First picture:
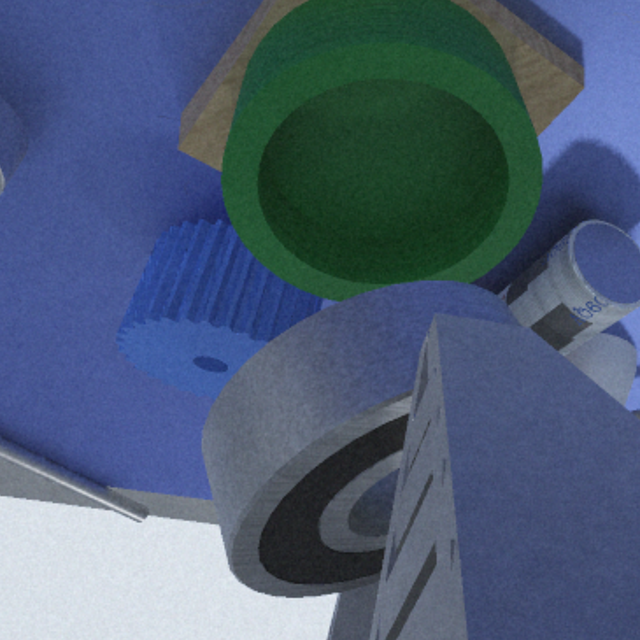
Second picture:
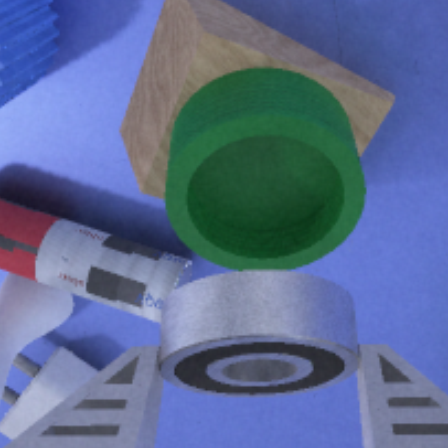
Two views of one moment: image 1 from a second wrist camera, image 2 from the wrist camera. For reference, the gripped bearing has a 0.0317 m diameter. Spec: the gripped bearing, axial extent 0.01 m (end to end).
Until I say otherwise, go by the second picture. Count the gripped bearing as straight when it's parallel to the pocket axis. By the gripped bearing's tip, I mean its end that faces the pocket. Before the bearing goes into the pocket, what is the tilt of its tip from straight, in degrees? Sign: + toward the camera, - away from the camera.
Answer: +20°

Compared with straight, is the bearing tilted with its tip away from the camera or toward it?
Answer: It's tilted with its tip toward the camera.

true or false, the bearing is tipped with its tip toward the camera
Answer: true

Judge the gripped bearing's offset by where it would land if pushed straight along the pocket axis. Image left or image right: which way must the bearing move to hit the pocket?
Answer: Image right

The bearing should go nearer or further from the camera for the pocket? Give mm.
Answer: Further, 1.9 mm.

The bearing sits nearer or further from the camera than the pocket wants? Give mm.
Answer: Nearer, 1.9 mm.

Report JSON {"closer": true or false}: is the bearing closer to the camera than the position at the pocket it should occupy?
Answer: {"closer": true}
